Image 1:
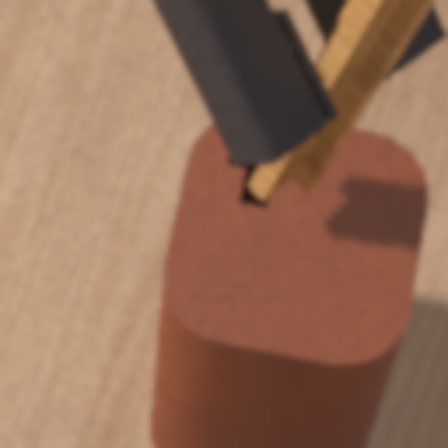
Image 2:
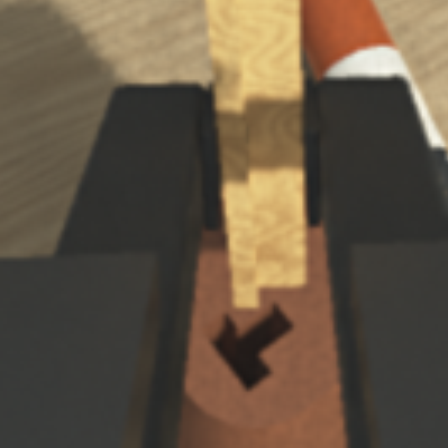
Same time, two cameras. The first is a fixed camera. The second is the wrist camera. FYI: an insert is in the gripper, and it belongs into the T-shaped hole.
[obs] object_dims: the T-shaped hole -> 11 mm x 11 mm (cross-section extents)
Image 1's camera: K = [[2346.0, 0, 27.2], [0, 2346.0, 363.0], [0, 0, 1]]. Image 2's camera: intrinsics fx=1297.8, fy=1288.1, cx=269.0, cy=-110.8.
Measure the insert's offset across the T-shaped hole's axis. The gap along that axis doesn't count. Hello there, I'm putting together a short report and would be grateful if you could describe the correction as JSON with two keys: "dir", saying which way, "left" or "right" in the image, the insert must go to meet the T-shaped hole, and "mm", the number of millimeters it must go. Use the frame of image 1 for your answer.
{"dir": "left", "mm": 3.0}
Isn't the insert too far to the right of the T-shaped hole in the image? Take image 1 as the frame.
Yes
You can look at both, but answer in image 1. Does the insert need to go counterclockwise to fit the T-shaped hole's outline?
Yes
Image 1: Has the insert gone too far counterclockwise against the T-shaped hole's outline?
No
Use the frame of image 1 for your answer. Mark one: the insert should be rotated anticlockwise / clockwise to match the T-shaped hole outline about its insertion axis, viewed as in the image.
anticlockwise
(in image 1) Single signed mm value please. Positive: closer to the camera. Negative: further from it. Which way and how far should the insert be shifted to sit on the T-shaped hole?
-4.6
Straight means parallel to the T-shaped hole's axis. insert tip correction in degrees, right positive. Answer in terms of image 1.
10
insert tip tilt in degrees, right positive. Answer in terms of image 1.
-10
